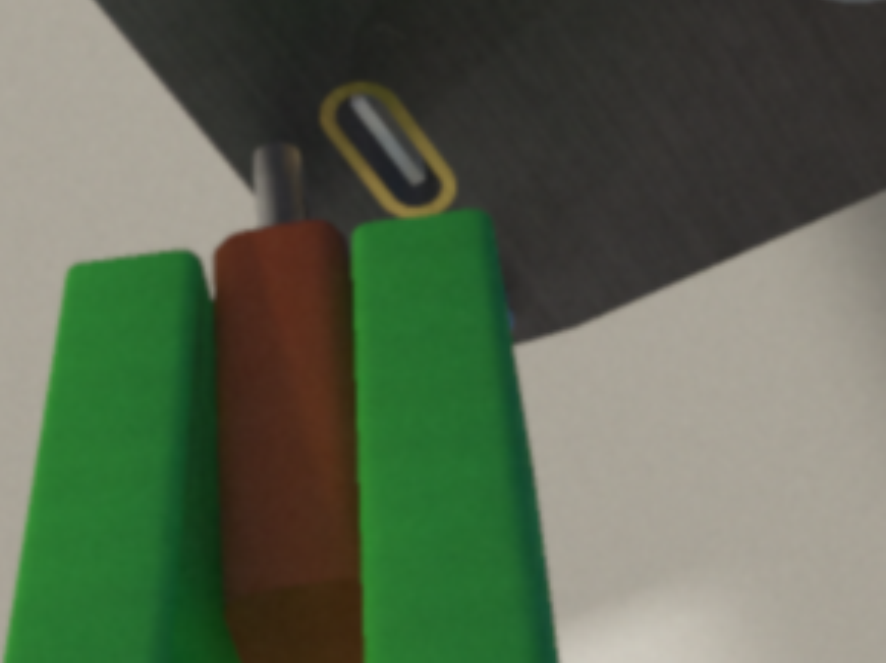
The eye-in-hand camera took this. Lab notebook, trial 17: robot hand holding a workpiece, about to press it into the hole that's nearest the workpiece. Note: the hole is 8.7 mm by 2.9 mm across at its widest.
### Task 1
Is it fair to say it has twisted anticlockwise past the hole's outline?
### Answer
No

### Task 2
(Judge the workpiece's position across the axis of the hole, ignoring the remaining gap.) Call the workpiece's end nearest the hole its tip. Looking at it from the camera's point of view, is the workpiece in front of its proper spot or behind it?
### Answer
behind

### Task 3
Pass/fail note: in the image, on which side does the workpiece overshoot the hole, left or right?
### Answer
Left

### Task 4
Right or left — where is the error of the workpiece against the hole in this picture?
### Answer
Left

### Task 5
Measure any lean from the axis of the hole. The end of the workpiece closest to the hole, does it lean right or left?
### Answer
It leans left.

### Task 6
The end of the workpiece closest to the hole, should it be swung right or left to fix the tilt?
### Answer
It should be swung right.

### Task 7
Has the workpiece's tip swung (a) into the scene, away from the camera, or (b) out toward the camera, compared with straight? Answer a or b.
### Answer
b
